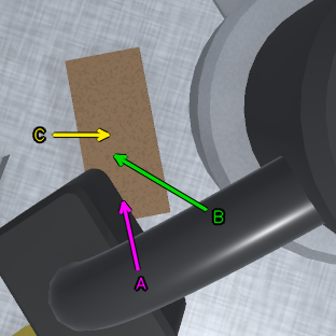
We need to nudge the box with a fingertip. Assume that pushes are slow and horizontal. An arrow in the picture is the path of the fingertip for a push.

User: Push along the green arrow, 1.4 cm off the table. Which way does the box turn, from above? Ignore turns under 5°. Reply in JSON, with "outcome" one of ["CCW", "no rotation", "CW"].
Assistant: {"outcome": "CW"}

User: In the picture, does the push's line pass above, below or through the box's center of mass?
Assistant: Below it

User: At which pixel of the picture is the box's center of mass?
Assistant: (118, 135)

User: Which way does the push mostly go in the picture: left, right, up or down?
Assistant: left

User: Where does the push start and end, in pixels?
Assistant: From (205, 209) to (116, 156)
